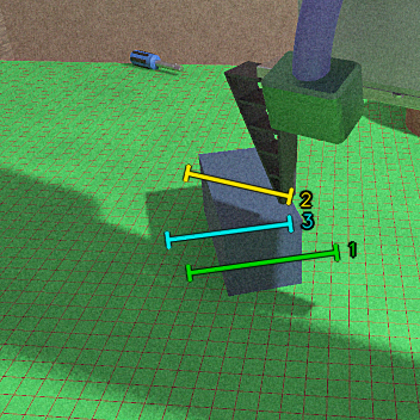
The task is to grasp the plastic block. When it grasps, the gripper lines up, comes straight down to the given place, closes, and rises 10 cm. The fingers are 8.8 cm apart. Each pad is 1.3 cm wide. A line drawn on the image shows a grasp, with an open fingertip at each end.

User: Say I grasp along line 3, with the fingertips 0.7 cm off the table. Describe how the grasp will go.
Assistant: It's held firmly, and lifts cleanly.
